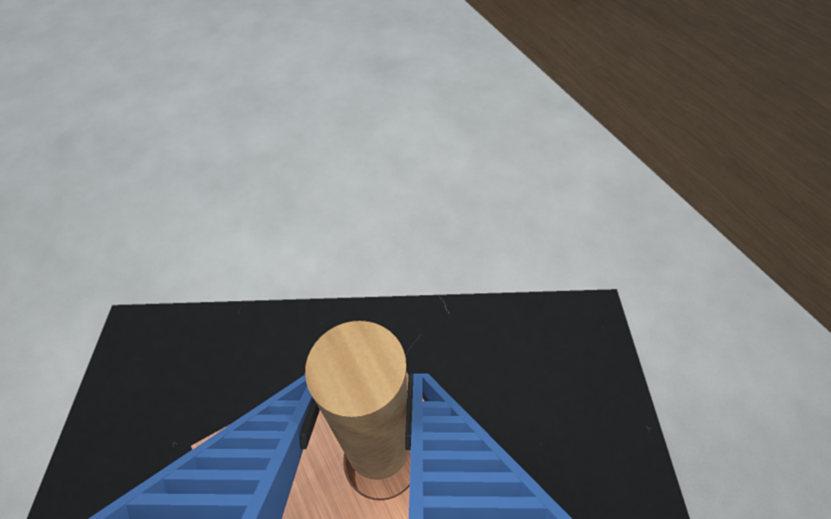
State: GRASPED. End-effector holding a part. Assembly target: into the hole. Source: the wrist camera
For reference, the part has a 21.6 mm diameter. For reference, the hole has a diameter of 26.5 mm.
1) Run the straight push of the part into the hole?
Yes. It's lined up and straight, so guide it straight in.
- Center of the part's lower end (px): [378, 444]
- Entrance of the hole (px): [381, 457]
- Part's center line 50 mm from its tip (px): [364, 395]
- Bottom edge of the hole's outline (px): [380, 498]
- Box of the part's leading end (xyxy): [346, 412, 410, 479]
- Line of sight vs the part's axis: 14°
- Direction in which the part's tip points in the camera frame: [0.00, 0.58, 0.82]
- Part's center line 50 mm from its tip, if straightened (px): [361, 396]
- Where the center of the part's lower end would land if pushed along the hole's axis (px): [381, 454]
